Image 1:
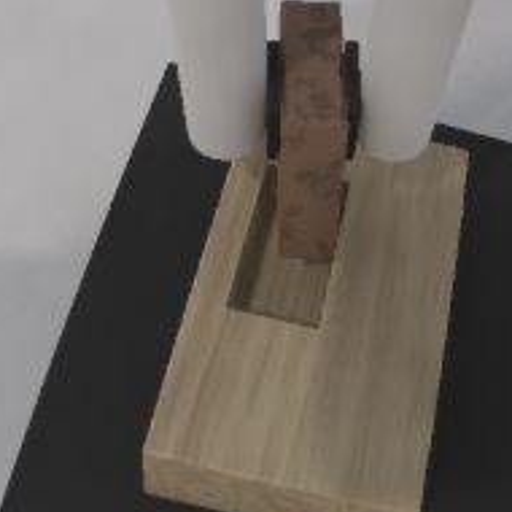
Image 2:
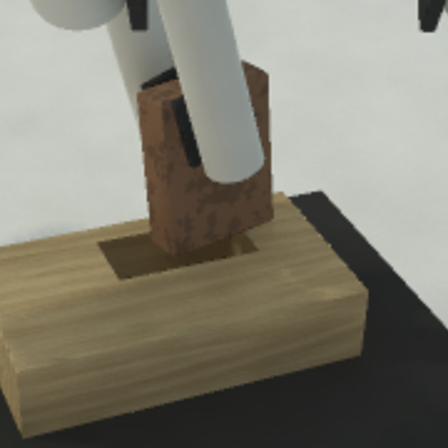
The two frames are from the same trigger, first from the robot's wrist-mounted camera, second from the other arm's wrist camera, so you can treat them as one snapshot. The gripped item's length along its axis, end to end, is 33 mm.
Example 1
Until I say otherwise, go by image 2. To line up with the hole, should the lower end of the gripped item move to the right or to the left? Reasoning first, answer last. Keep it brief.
Bottom at (213, 232), hole at (177, 246)
Gap along the axis ≈ 2.0 mm
Pushed straight in, it lands at (213, 241)
Its miss has a component of 35.2 px to the right
Scale that way ≈ 4.96 px/mm
Offset = 35.2 / 4.96 = 7.1 mm
Final answer: left

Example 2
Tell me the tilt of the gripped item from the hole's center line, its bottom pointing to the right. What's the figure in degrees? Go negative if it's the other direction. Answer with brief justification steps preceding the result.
Bottom at (213, 232)
10 mm back along its center line: (210, 188)
If it were straight, that would be at (214, 189)
The difference has a component of 4.2 px to the left
At about 5.09 px/mm, that's 4.2 / 5.09 = 0.8 mm
Its top leans asin(0.8 / 10) = 5° that way, so its bottom points to the right
Final answer: 5

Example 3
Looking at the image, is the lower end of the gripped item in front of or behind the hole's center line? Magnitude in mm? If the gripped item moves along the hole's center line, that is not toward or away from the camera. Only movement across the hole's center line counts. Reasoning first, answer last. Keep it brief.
Image 2: bottom at (213, 232), hole at (177, 246)
Image 1: bottom at (304, 198), hole at (291, 241)
Let g be the gap along the axis, d the offset away from image 2's camera, and s the offset to the right in image 2
s ≈ 7.1 mm
In image 2 it looks 2.9 mm out along the axis: 0.83 g + 0.55 d - 0.01 s = 2.9
In image 1 it looks 0.8 mm across the axis (right is positive): -0.91 d + 0.41 s = 0.8
Solving: g = 2.0 mm, d = 2.3 mm
Final answer: 2.3 mm behind

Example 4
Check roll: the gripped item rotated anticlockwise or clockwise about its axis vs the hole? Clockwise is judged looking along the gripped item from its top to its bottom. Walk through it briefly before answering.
Across its bottom, its midline runs from (166, 250) to (258, 215)
Matched to the hole, that would run from (161, 245) to (263, 219)
So it's rolled about 12° anticlockwise
Final answer: anticlockwise

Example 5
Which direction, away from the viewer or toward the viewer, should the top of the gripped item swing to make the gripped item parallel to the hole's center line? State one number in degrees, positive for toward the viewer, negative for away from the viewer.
4

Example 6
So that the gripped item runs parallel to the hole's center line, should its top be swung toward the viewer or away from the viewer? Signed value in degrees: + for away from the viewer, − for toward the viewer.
-4
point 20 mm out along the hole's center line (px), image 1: (307, 159)
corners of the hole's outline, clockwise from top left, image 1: (267, 163), (350, 182), (318, 329), (225, 307)
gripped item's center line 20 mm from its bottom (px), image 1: (309, 116)
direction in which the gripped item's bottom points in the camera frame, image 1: [0.00, 0.41, 0.91]
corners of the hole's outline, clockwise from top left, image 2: (96, 242), (231, 215), (259, 251), (119, 280)
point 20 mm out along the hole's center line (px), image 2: (178, 159)
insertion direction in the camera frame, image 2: [-0.03, 0.79, 0.62]
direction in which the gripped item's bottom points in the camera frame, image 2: [0.06, 0.82, 0.57]
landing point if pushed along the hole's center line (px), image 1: (303, 206)
